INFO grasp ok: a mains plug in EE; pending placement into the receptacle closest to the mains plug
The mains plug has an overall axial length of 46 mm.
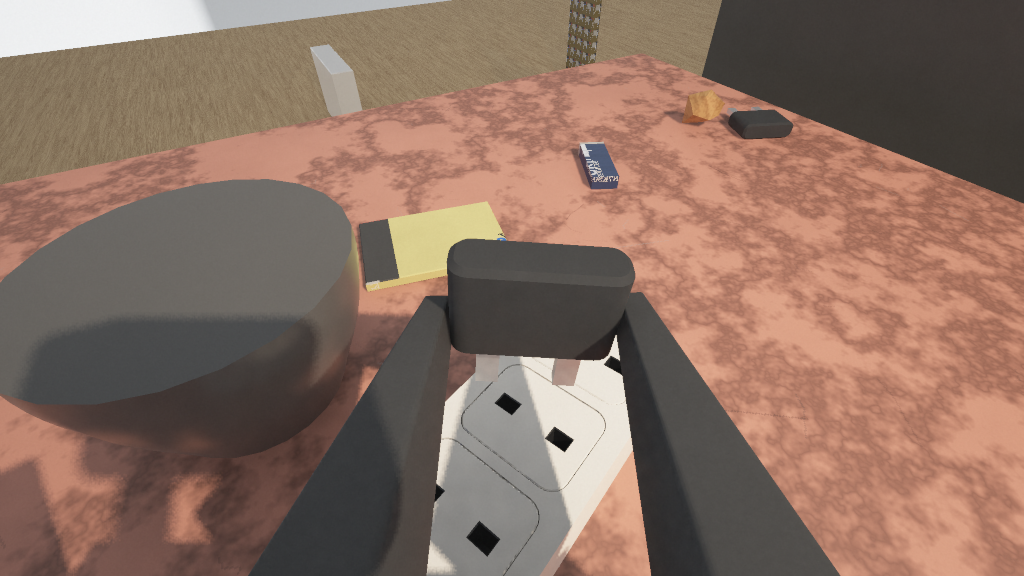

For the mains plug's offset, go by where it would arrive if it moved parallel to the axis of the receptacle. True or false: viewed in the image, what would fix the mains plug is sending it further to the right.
True

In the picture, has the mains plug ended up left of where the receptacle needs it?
Yes

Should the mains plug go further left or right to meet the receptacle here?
right

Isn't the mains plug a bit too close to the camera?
Yes

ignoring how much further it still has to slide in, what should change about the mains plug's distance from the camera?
make it farther

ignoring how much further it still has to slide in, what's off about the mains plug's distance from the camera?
it's too close

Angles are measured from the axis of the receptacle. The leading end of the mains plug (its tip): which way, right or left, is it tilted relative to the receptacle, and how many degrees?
Left, 4°

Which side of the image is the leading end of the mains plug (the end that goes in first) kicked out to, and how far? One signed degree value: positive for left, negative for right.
4°

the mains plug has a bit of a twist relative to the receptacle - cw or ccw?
ccw

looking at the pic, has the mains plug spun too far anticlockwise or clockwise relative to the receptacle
anticlockwise

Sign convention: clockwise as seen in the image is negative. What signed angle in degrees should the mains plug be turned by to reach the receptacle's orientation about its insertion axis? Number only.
-37
